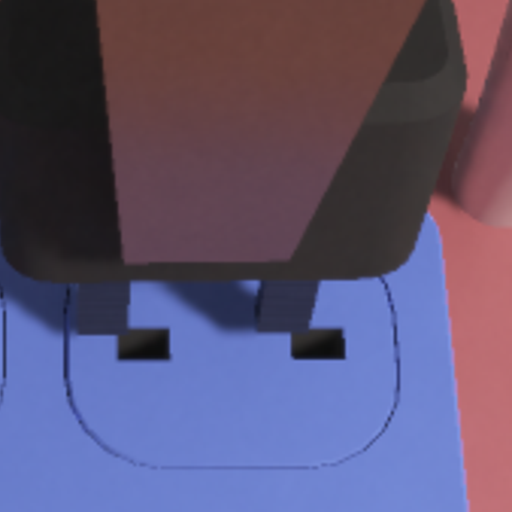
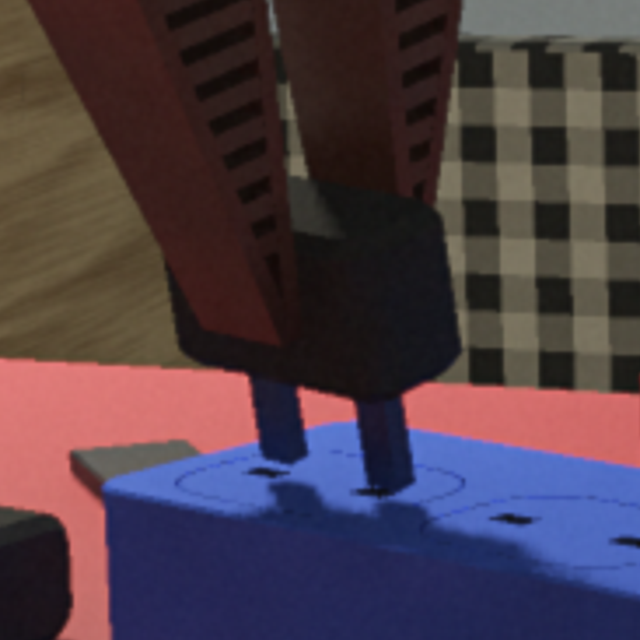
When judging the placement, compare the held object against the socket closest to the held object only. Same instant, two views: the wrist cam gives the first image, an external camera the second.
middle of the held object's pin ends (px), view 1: (191, 324)
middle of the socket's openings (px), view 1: (230, 343)
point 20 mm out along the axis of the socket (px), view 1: (257, 256)
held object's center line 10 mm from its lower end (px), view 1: (197, 267)
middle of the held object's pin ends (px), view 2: (337, 472)
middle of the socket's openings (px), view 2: (319, 482)
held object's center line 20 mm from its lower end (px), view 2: (318, 346)
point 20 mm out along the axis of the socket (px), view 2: (314, 349)
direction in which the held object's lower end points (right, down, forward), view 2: [0.17, 0.95, 0.27]
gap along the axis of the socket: 2.5 mm
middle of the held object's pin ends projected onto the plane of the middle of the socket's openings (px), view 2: (338, 489)
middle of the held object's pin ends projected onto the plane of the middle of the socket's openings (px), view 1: (188, 334)

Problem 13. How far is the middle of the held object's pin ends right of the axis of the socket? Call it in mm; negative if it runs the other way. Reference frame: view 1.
-5.3

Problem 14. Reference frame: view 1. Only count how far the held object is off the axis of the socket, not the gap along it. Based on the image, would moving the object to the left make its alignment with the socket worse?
Yes

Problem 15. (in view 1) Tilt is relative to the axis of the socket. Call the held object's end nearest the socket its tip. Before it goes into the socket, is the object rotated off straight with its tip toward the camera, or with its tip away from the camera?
It's rotated with its tip toward the camera.

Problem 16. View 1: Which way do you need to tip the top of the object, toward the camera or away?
toward

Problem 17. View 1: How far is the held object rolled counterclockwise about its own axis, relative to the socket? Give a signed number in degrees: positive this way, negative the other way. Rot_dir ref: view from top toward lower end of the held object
-1

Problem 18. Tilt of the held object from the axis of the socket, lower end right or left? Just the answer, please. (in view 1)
right

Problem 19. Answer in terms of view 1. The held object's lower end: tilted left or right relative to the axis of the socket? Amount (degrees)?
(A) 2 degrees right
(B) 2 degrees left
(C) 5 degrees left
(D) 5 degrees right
D

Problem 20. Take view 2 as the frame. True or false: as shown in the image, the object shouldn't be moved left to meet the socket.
False

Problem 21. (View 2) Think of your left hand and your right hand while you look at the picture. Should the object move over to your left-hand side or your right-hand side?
It should move over to the left-hand side.
